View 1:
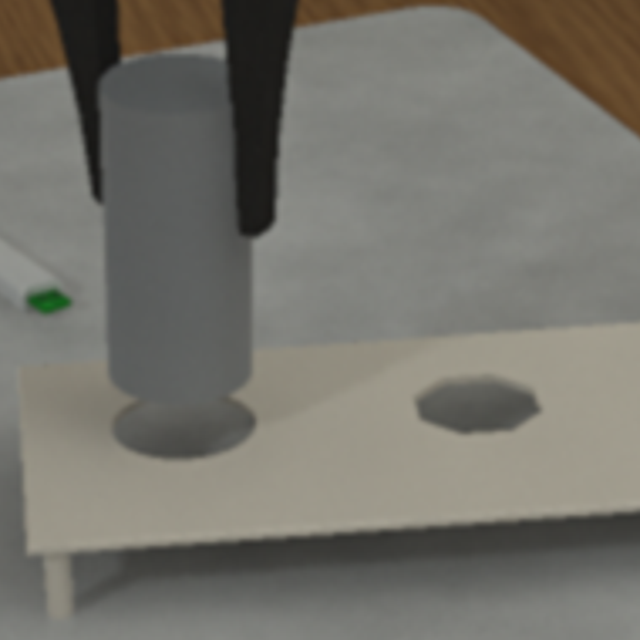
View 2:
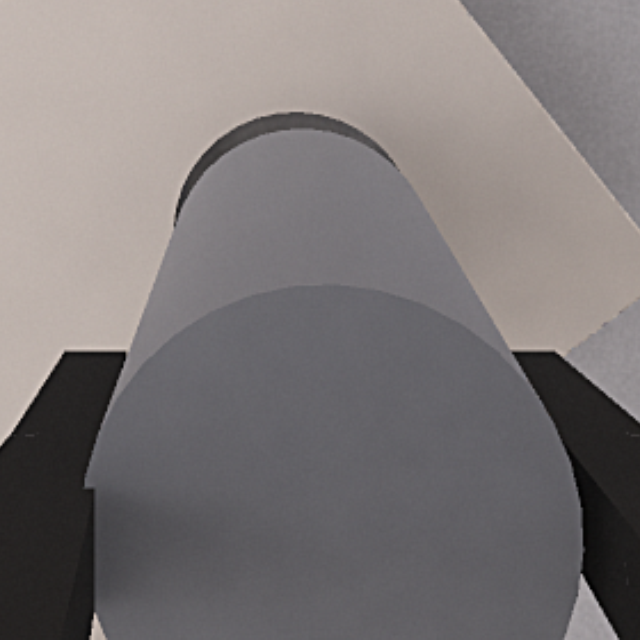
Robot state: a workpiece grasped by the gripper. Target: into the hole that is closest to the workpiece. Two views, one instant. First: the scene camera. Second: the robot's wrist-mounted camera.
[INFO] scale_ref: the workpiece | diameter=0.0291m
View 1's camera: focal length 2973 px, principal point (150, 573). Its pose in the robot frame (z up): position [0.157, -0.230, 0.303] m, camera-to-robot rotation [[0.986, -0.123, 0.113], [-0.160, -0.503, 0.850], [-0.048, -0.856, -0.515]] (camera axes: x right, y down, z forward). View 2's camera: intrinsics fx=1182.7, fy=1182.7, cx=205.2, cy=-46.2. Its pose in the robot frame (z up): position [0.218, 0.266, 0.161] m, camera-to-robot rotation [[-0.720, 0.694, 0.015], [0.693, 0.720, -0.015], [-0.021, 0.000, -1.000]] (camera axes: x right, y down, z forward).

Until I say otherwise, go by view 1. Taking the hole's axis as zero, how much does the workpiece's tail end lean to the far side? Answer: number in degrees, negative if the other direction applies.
-1
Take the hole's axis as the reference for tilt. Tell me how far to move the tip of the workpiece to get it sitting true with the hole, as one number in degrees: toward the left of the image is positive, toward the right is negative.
-2°
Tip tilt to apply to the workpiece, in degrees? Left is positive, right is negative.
-2°
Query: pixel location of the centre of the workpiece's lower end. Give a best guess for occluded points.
(180, 369)
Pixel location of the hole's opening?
(183, 424)
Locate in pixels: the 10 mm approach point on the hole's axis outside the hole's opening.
(181, 380)
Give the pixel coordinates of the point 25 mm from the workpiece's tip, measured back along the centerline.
(178, 257)
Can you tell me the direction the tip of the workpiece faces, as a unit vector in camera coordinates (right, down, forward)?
[0.02, 0.85, 0.53]
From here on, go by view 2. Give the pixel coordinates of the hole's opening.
(295, 234)
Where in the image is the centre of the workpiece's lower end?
(303, 261)
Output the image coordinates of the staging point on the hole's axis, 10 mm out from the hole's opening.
(300, 255)
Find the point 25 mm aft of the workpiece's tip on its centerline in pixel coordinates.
(309, 333)
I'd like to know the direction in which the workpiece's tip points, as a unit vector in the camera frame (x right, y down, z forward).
[0.06, 0.00, 1.00]
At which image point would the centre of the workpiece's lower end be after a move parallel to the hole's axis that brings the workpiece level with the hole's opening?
(296, 234)
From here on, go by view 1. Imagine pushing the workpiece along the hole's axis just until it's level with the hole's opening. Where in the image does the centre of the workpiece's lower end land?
(182, 424)
